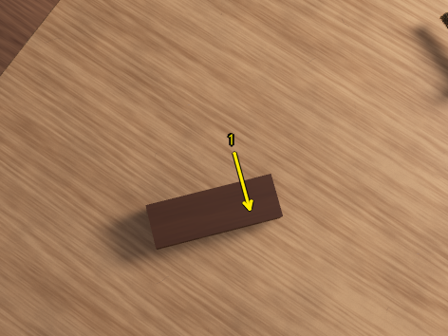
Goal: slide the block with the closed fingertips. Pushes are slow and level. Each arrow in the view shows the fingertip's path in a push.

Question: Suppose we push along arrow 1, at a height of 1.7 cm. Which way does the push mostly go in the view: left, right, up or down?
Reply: down

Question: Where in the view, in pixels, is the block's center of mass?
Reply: (213, 211)

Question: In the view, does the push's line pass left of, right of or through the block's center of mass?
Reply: Right of it

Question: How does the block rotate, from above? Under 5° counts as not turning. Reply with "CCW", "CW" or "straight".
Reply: CW
